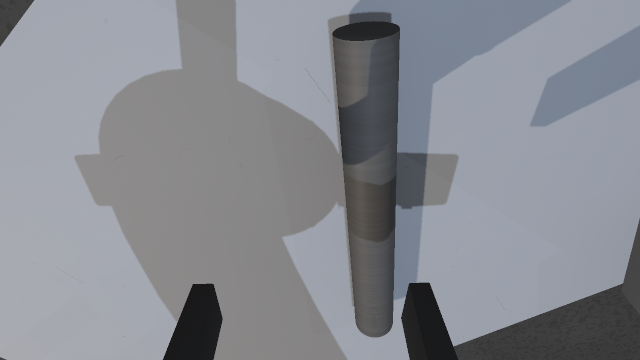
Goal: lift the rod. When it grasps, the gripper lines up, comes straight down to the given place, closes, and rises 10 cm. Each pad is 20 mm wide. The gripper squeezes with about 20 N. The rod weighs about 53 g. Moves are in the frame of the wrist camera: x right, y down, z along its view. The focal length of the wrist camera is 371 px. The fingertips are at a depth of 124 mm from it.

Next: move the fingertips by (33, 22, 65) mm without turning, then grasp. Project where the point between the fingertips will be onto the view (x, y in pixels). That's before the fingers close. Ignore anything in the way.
(379, 304)

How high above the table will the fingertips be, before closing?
21 mm

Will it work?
No.

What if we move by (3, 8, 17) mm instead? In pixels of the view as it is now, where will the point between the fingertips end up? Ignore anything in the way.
(321, 307)

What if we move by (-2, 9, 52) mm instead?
(310, 284)

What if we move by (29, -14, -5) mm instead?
(401, 263)
